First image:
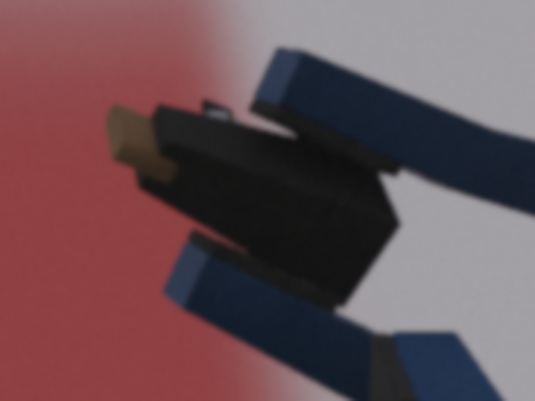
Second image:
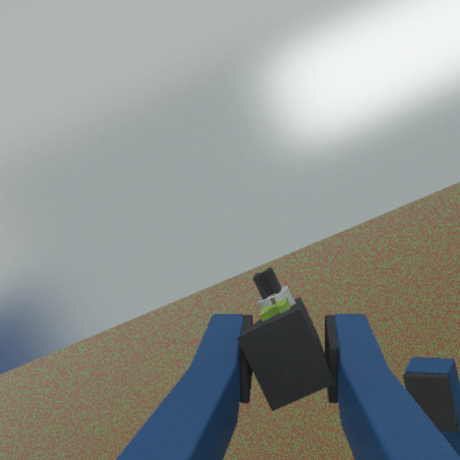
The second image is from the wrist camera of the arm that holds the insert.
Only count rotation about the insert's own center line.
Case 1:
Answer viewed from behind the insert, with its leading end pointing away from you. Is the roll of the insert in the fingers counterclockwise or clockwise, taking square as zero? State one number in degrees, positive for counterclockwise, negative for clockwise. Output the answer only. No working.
25
